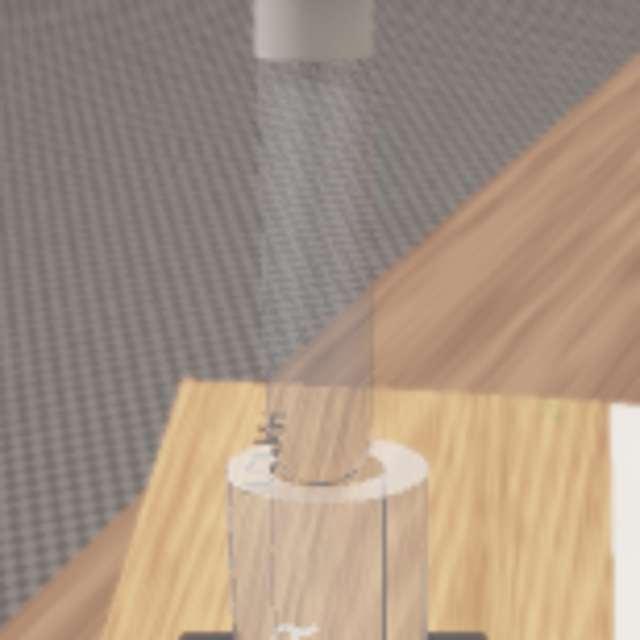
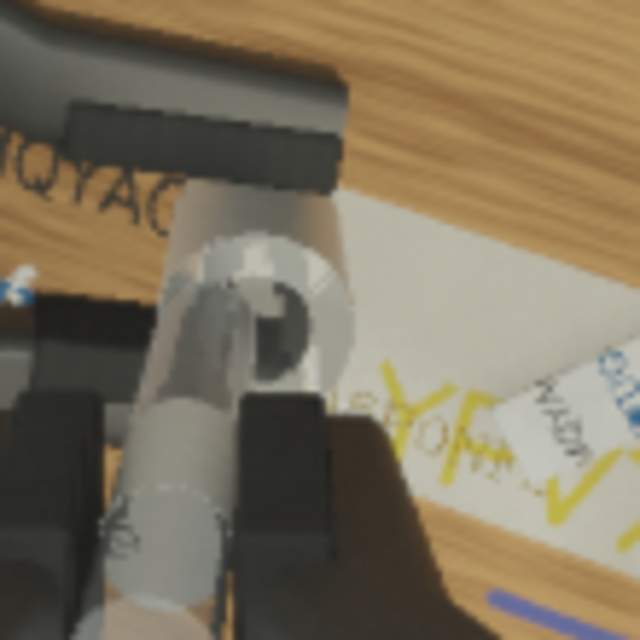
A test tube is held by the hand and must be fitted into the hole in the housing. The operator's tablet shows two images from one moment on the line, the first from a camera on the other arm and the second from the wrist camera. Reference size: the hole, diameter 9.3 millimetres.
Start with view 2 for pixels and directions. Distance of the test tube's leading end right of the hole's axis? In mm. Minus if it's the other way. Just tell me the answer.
-3.8
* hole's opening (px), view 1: [326, 467]
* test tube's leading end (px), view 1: [320, 481]
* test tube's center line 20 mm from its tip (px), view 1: [316, 227]
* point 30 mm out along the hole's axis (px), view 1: [322, 88]
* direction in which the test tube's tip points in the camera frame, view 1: [0.00, 0.87, 0.50]
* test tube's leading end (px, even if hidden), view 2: [209, 319]
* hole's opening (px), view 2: [255, 329]
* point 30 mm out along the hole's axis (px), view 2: [254, 456]
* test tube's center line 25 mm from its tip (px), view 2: [190, 418]
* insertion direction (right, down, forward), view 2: [0.02, -0.34, 0.94]
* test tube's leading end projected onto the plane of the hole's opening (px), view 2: [209, 318]
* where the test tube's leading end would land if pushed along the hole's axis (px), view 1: [320, 483]
